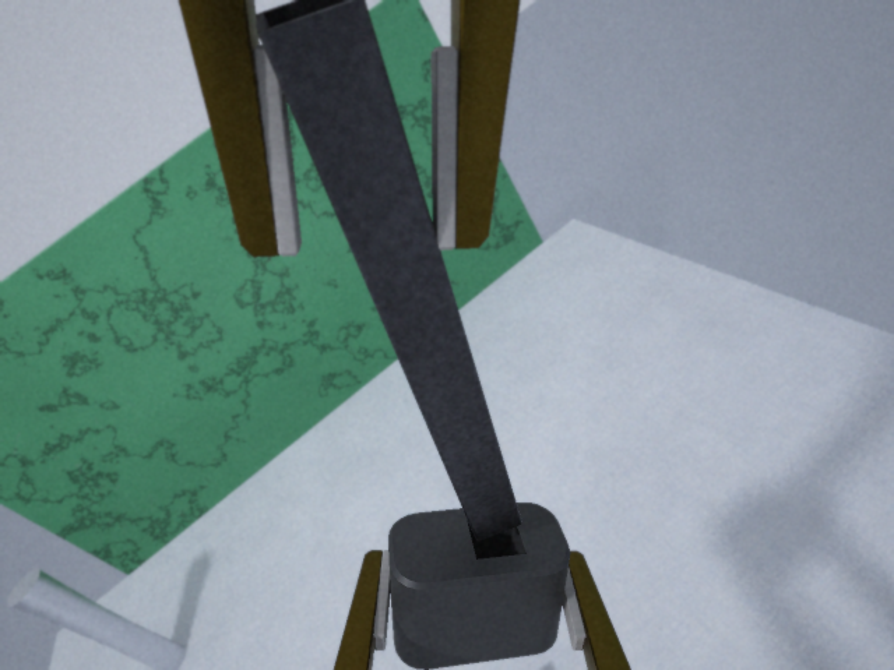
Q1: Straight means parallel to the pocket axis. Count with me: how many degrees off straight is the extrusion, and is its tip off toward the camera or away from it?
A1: 17 degrees, away from the camera.
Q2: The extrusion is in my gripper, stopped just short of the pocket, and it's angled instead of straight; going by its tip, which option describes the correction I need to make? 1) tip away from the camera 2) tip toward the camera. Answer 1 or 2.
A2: 2
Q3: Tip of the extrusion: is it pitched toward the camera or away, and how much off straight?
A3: Away, 17°
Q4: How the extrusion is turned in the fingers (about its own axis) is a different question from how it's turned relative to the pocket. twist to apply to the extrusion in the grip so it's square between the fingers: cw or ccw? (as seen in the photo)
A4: cw
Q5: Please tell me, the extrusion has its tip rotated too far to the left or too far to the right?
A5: Too far to the right.
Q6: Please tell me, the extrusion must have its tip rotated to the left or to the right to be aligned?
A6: To the left.
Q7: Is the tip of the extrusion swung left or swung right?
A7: It's swung right.
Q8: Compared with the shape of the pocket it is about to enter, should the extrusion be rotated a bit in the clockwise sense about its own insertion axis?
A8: Yes
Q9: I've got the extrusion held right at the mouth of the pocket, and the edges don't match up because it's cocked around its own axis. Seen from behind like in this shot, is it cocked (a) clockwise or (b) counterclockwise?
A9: b
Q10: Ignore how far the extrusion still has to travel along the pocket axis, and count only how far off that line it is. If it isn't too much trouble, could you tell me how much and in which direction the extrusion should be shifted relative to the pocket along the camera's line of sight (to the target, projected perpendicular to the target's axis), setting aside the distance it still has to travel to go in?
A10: 1.0 mm toward the camera
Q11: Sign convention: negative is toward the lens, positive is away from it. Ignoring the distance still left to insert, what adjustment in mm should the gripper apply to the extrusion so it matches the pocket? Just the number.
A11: -1.0
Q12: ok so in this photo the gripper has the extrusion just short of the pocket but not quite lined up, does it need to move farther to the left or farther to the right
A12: farther to the right
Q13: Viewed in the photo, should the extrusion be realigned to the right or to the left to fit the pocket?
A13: Right
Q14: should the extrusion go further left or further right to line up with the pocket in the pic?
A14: further right
